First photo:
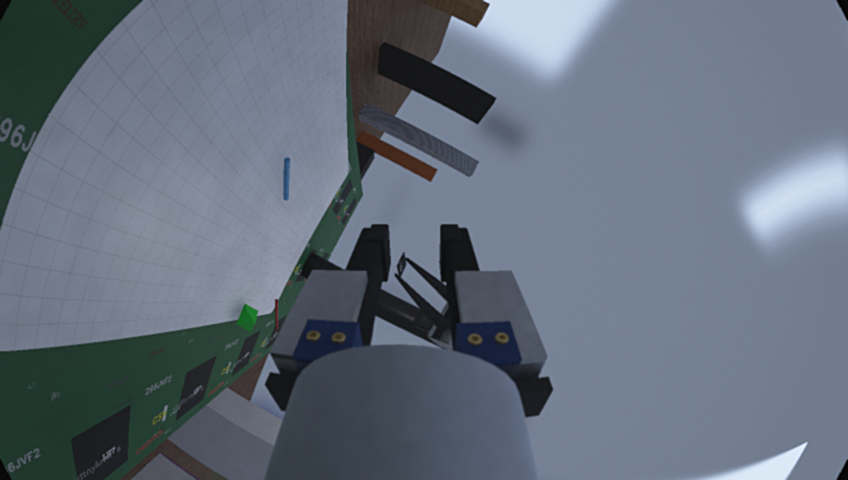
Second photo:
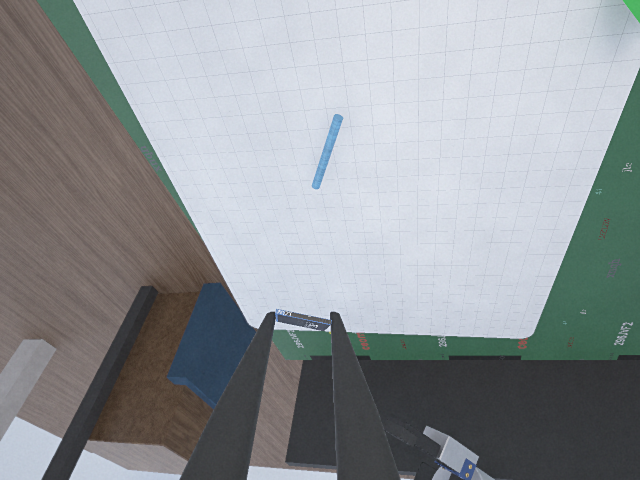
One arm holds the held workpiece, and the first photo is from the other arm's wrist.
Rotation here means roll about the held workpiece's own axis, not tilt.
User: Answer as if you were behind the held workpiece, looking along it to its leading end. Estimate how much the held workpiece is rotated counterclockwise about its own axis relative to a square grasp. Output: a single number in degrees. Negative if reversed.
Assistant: -11

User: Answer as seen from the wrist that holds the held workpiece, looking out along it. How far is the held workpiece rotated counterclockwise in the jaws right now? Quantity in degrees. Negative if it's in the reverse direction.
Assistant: -11

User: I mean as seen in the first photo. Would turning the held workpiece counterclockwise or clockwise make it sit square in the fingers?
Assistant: Clockwise

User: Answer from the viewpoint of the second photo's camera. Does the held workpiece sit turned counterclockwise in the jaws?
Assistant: No
